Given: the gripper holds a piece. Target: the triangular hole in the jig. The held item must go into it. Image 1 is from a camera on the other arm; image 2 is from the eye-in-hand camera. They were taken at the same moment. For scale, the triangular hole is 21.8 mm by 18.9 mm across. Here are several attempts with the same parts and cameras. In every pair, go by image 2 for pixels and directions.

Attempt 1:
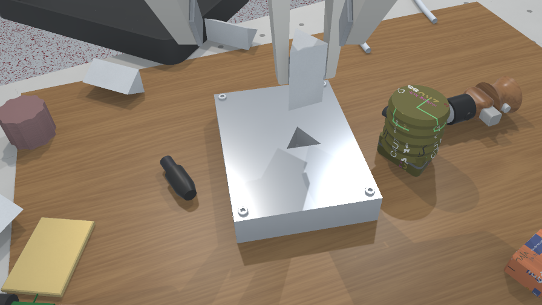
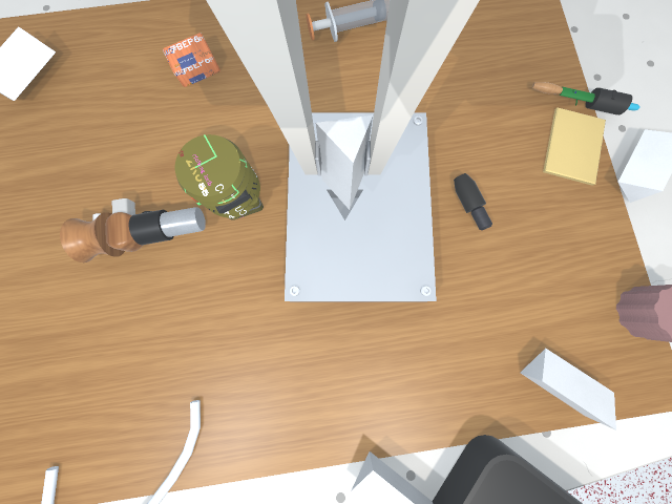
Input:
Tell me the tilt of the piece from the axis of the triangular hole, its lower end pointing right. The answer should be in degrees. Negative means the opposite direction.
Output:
0
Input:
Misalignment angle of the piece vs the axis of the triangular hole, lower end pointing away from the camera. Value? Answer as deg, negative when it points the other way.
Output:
-6
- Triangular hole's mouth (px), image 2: (344, 199)
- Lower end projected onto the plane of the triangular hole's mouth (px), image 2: (344, 205)

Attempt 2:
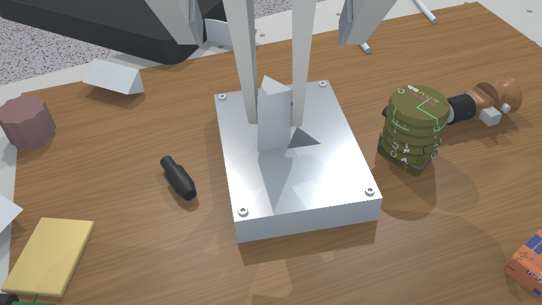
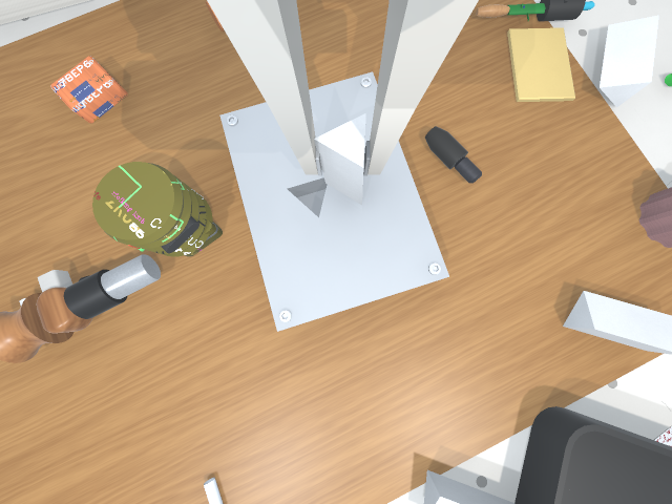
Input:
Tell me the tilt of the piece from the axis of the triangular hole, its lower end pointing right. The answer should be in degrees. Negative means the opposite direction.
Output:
2
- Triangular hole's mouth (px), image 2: (311, 194)
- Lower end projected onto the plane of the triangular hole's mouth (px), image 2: (350, 184)

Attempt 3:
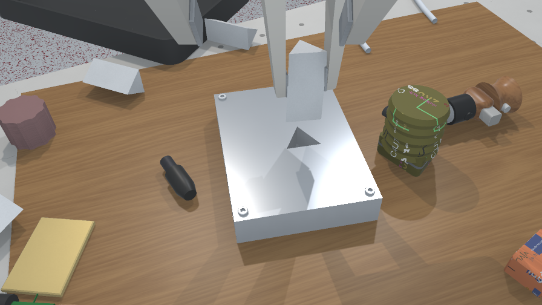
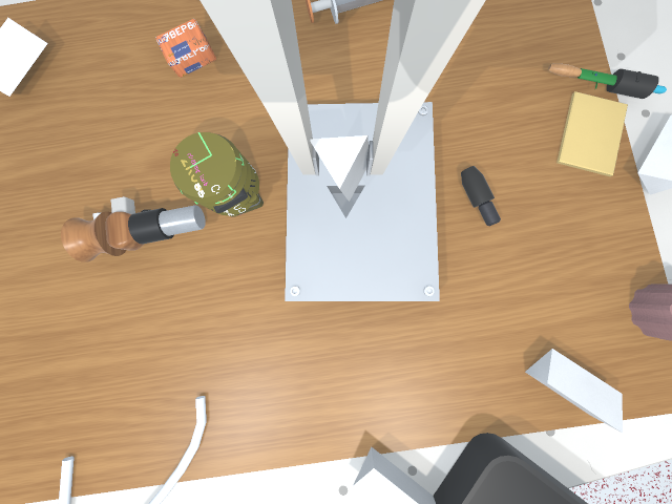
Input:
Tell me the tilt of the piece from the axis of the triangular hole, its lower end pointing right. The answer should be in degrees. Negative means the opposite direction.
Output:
5
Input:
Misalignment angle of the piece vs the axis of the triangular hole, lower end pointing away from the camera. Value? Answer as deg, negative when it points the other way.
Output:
9
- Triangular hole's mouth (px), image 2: (345, 196)
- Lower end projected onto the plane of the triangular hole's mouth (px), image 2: (349, 190)

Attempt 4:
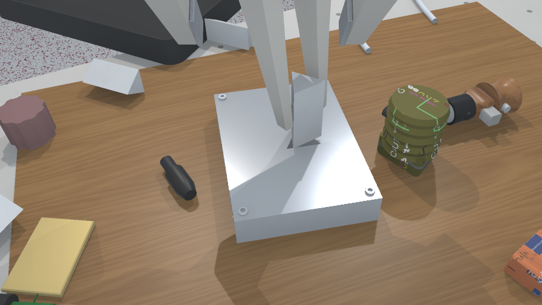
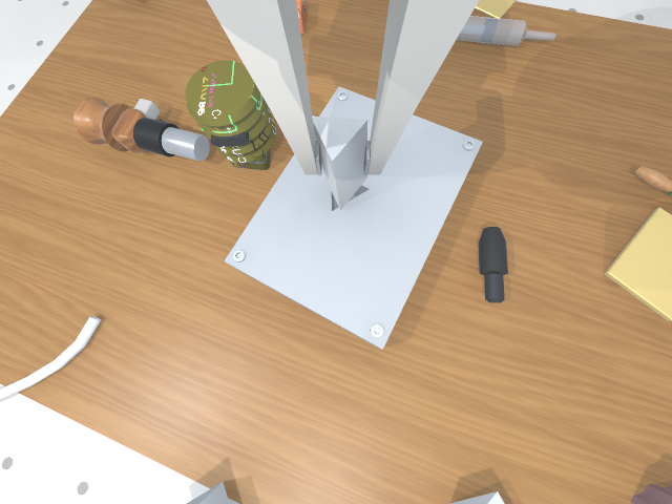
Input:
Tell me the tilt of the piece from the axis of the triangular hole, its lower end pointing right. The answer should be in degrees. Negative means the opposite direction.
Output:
0
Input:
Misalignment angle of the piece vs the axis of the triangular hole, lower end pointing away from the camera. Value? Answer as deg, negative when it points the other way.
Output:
0
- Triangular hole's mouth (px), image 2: (344, 190)
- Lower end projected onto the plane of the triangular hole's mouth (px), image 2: (344, 190)

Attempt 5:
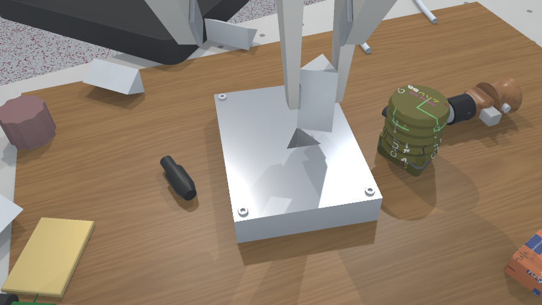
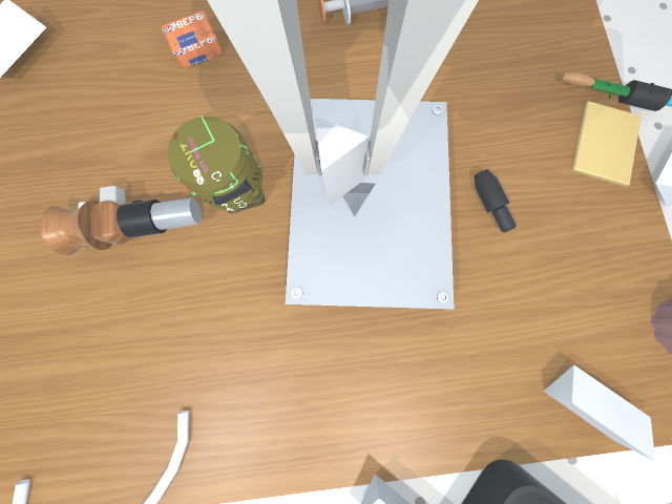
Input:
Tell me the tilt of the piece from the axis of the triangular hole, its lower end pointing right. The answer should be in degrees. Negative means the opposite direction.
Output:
1
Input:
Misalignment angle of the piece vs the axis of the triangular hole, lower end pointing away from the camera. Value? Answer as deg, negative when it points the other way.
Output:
2
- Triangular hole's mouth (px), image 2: (355, 193)
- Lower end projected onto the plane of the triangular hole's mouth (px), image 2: (339, 192)
